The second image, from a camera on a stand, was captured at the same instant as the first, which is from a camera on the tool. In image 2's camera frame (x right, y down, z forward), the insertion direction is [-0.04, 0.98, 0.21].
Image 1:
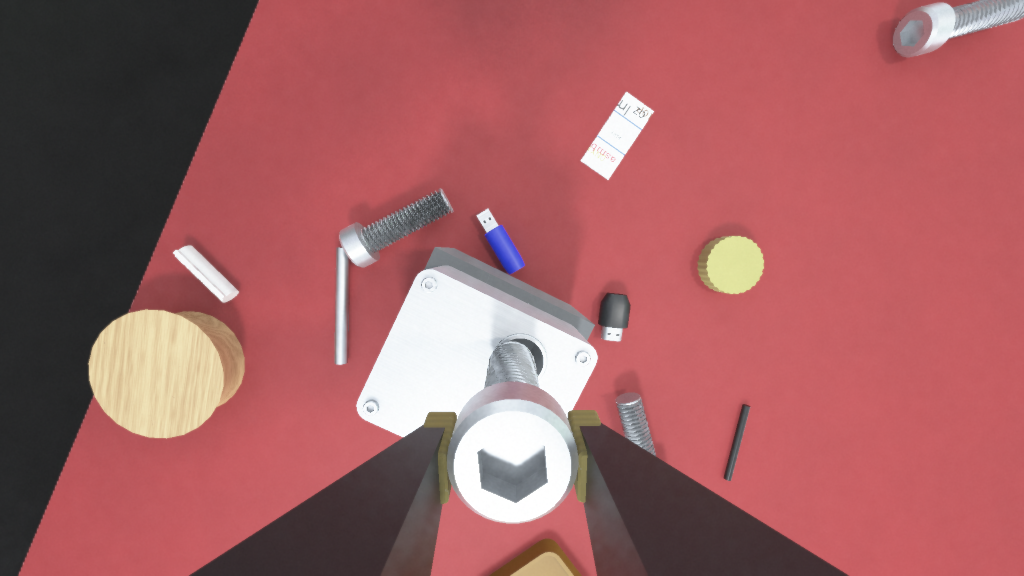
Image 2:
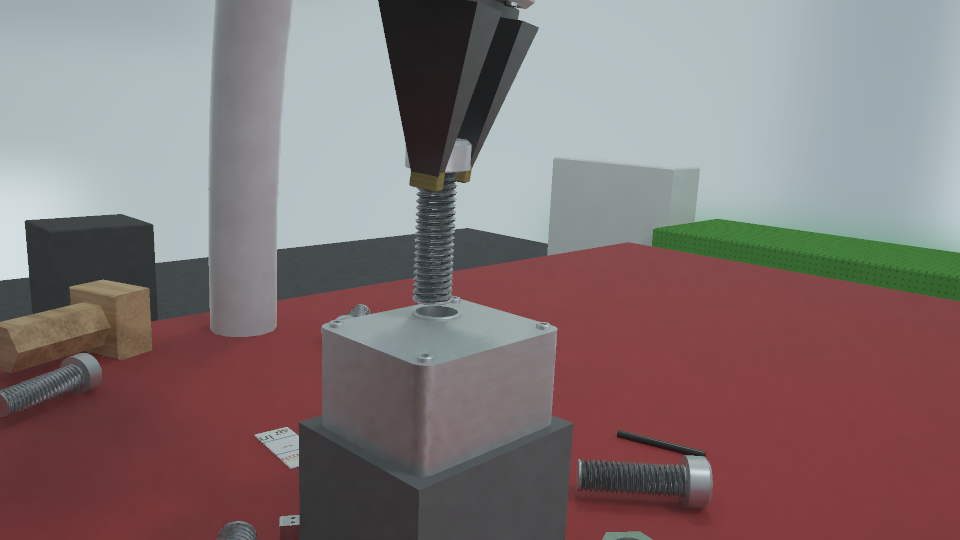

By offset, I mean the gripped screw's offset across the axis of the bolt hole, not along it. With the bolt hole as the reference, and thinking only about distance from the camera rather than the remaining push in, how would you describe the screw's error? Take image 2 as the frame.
Closer to the camera than the target
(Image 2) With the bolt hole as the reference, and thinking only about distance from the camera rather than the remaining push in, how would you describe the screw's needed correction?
Further from the camera
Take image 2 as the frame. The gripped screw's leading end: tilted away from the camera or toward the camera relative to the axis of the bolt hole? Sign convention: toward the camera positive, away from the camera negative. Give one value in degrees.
-1
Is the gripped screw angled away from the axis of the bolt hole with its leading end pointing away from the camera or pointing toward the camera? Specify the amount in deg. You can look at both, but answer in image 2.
away, 1°
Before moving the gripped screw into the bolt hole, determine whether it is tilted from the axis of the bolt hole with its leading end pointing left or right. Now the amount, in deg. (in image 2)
left, 1°
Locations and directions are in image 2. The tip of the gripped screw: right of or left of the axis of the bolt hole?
left
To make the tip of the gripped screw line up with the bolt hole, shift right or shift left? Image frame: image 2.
right
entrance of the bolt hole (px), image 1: x=520, y=361
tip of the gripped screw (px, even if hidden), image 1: x=511, y=363
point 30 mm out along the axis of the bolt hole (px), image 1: x=524, y=391
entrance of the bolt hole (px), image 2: x=436, y=311
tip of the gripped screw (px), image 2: x=432, y=300
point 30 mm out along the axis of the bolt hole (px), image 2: x=439, y=237
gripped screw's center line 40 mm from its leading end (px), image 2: x=436, y=200
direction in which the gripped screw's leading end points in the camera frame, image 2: [-0.05, 0.97, 0.23]
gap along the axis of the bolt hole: 5.1 mm
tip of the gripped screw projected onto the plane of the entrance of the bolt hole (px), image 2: x=431, y=312
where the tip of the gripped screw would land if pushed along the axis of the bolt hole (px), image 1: x=511, y=358
